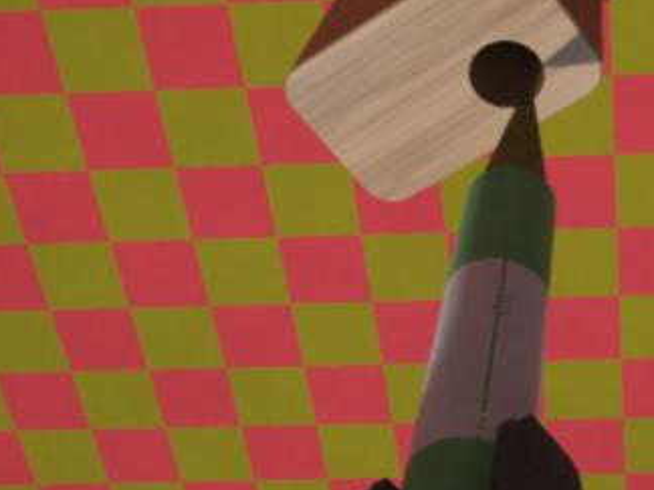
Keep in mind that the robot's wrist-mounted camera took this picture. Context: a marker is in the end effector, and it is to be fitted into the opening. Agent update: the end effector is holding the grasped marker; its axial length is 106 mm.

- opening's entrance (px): (506, 74)
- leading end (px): (528, 89)
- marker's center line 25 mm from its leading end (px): (516, 171)
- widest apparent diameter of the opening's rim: 77 px
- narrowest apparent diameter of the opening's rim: 67 px
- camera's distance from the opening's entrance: 18.2 cm
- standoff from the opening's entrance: 7 mm
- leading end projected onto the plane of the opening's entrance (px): (530, 73)
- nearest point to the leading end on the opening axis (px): (504, 91)
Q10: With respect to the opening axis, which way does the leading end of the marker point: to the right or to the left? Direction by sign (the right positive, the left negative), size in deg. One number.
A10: 1
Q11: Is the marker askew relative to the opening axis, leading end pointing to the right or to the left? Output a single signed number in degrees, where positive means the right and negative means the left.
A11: 1
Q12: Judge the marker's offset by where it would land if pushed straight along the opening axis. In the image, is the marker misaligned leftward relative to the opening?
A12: No
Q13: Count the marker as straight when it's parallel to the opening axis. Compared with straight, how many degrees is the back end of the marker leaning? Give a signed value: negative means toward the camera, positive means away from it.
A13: +3°
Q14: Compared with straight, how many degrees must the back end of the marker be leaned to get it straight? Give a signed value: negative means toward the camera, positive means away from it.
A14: -3°
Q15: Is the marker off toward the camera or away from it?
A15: toward
